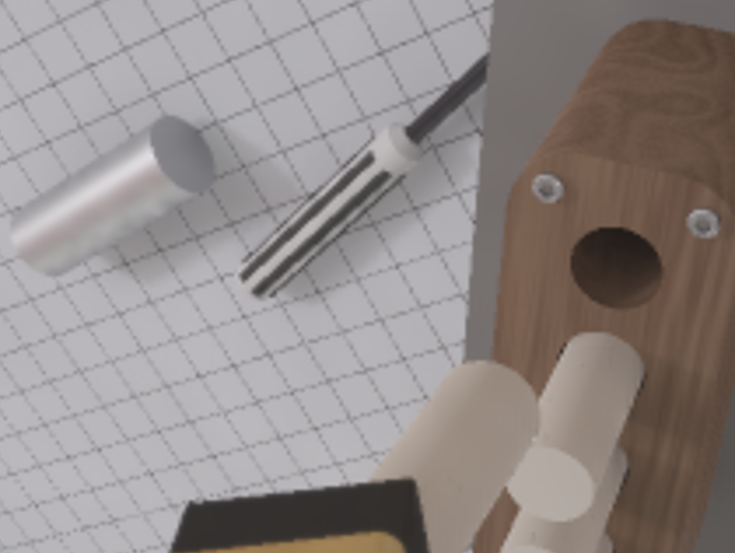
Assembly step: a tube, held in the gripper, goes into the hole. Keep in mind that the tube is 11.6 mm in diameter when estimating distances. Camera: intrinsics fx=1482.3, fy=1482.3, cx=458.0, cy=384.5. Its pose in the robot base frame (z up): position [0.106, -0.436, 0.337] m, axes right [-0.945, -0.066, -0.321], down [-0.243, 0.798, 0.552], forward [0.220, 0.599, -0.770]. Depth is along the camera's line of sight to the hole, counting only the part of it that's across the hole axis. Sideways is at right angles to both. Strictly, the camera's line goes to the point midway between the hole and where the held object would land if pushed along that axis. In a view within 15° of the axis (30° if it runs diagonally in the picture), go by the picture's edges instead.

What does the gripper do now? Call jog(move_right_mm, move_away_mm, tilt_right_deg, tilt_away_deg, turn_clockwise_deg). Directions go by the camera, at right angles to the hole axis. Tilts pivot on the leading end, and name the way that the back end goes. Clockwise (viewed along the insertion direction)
jog(5.6, 5.7, 4, 0, 0)

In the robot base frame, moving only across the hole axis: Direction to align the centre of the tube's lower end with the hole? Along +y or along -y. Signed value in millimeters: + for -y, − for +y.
-7.1

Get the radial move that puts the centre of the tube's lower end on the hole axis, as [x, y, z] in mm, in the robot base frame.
[-3.8, 7.1, 0.0]

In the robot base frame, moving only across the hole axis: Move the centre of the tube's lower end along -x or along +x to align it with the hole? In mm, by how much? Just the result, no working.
-x, 3.8 mm

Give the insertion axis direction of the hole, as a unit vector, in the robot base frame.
[0.00, 0.00, -1.00]
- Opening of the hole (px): (616, 268)
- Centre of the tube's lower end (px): (493, 402)
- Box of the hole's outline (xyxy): [570, 226, 663, 309]
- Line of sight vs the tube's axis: 40 degrees
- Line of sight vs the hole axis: 33 degrees
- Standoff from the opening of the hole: 43.0 mm
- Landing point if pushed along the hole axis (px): (594, 215)
